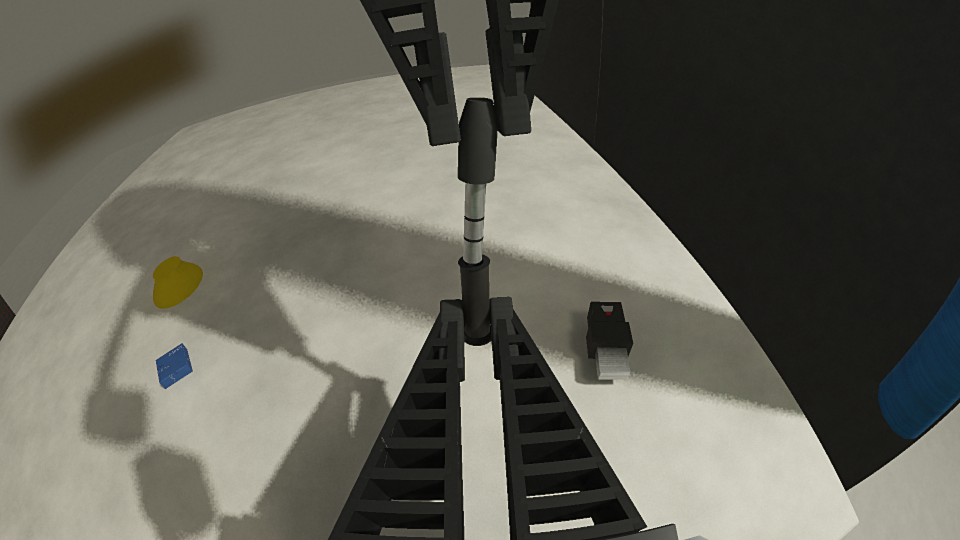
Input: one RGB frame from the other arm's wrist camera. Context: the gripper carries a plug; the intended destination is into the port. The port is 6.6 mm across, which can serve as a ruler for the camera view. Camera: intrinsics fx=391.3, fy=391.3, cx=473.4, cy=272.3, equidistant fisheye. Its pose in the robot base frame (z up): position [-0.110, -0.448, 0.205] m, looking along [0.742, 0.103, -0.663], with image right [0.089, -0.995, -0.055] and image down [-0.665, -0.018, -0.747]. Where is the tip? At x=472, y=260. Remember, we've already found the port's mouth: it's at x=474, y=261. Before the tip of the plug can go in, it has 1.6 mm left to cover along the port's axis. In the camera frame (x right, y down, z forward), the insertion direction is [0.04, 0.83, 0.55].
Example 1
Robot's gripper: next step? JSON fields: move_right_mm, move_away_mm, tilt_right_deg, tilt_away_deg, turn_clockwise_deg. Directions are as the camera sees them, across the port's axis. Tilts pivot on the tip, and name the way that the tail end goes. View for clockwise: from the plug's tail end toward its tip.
{"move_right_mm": 0.5, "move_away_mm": 1.9, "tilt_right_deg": -4, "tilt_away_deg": 2, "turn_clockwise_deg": 0}

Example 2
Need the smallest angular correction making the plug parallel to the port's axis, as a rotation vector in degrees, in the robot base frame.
[-5, 2, 1]

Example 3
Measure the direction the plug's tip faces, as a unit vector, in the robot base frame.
[-0.11, 0.08, -0.99]

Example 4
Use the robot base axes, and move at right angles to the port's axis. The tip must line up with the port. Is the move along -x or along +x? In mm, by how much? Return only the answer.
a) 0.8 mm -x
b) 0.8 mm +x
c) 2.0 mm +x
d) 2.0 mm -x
c

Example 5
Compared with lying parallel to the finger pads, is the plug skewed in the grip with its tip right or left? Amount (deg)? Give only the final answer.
Left, 9°

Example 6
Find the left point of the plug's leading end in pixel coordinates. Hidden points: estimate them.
x=465, y=260

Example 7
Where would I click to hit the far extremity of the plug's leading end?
x=472, y=257

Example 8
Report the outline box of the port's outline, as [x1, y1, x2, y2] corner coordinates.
[464, 256, 483, 266]

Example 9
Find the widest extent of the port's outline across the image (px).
19 px

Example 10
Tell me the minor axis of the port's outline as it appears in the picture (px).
10 px

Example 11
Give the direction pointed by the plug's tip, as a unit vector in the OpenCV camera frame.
[-0.04, 0.81, 0.58]

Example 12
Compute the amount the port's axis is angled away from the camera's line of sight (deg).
58°

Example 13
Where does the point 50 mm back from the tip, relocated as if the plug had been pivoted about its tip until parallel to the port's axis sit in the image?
x=464, y=111

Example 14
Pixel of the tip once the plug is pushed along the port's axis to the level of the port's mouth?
x=472, y=264

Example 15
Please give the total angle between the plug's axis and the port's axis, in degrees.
5°
